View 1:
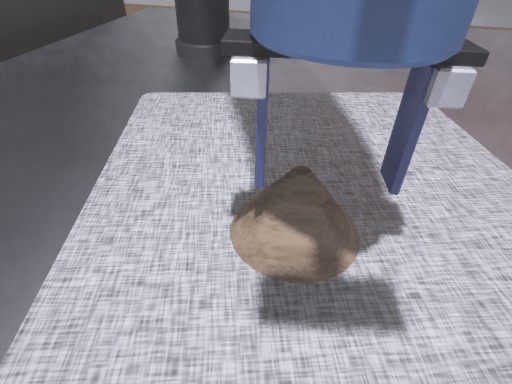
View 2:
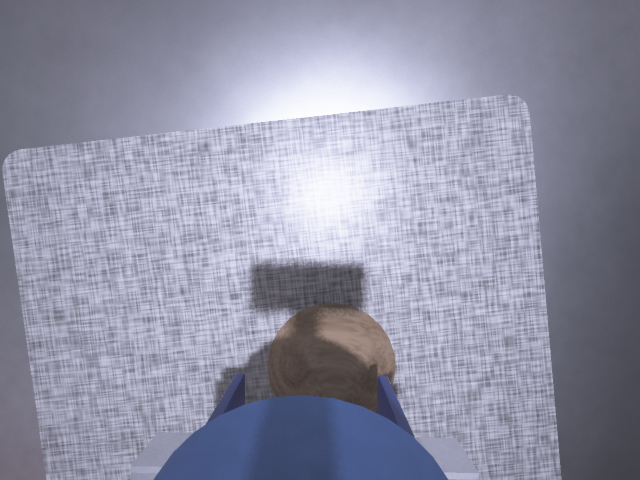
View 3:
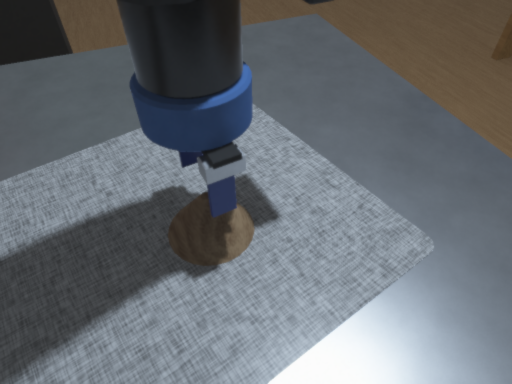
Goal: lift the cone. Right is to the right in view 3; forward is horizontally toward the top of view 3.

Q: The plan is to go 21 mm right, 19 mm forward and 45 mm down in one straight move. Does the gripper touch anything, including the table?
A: Yes
